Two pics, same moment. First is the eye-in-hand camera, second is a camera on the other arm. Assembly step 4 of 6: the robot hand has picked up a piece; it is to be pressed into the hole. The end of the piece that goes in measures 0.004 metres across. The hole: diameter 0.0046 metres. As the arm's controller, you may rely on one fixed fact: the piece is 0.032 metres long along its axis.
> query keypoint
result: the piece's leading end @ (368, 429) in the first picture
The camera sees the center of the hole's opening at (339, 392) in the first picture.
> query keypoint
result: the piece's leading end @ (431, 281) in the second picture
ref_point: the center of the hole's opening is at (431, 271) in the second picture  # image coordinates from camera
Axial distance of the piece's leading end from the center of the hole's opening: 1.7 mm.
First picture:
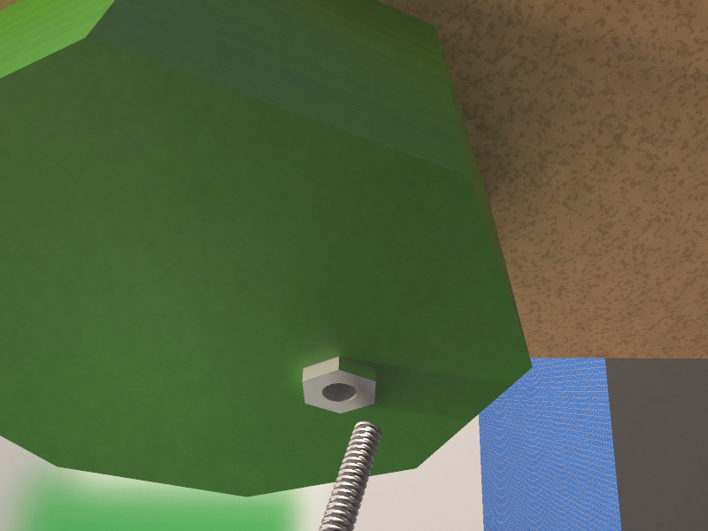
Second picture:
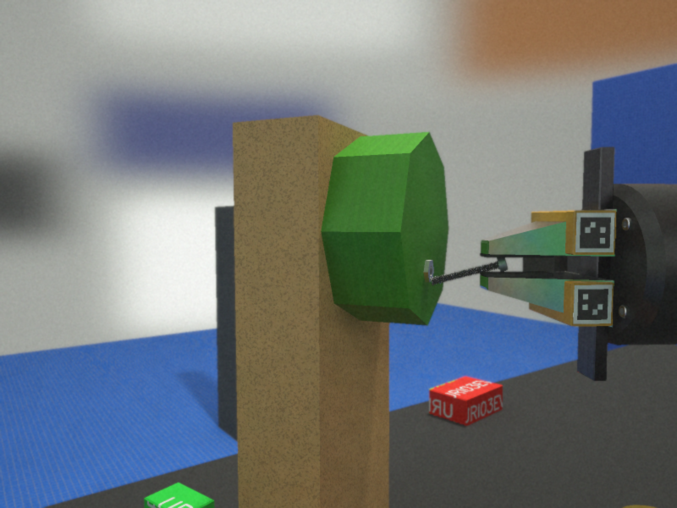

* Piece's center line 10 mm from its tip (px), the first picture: (348, 492)
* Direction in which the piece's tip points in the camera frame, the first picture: [0.27, -0.54, 0.80]
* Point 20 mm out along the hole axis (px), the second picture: (477, 272)
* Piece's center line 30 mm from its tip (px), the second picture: (501, 264)
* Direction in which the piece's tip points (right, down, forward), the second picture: [-0.94, 0.26, 0.21]
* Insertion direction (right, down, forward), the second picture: [-0.92, -0.02, 0.40]
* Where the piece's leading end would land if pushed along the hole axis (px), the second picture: (427, 281)
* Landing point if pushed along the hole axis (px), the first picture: (368, 418)
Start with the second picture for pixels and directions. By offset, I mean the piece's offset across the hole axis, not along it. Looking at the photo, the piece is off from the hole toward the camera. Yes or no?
Yes
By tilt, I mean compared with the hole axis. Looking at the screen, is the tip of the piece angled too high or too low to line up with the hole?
Too low
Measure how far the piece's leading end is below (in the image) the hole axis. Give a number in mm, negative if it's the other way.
4.6
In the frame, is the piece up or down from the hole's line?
It's down from the line in the frame.
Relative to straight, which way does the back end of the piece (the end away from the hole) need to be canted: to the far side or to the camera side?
Camera side
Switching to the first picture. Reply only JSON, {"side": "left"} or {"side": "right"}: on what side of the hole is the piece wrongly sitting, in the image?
{"side": "right"}
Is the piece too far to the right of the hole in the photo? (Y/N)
Y
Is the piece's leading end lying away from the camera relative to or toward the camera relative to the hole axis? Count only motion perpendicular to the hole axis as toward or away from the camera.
Away
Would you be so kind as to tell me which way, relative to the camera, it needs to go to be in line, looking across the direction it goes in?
Toward the camera
